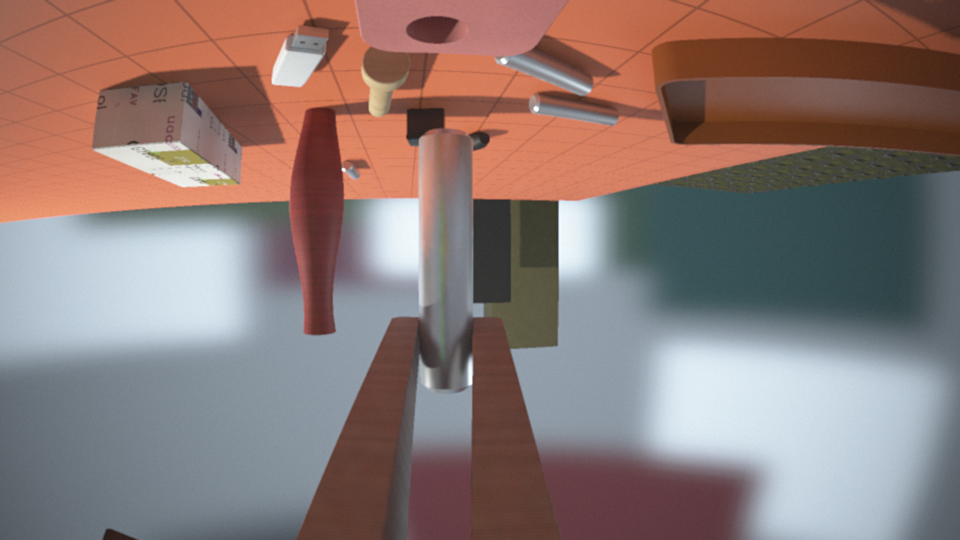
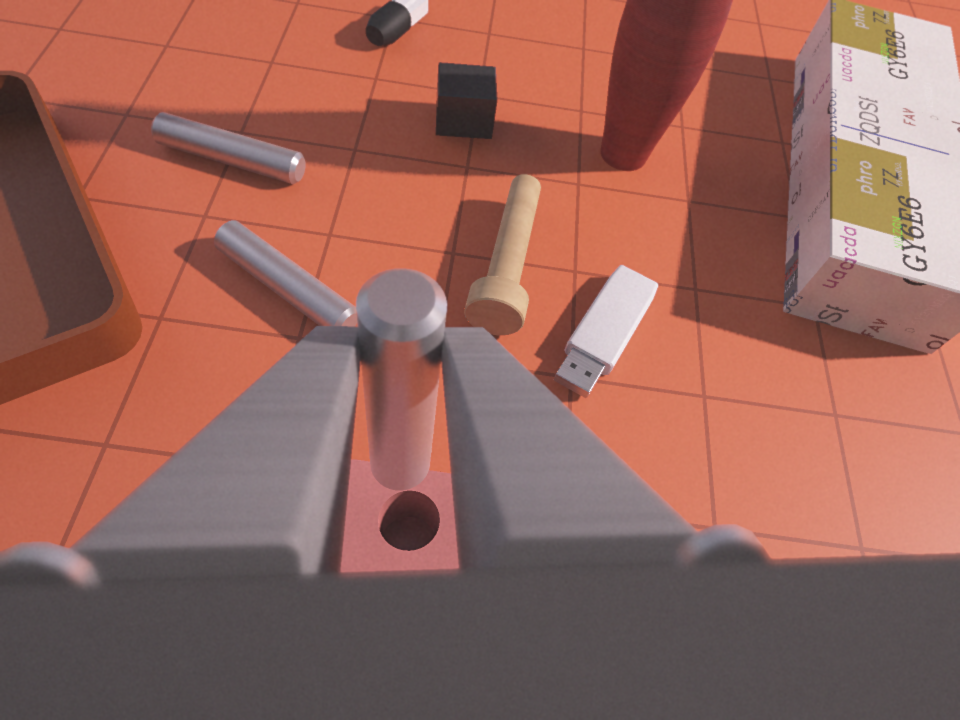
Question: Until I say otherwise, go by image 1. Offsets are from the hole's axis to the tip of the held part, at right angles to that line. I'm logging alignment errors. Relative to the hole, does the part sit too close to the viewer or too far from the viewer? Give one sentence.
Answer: It sits too far from the viewer.

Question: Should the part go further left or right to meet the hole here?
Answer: left

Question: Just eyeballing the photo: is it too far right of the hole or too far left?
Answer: It's too far right.
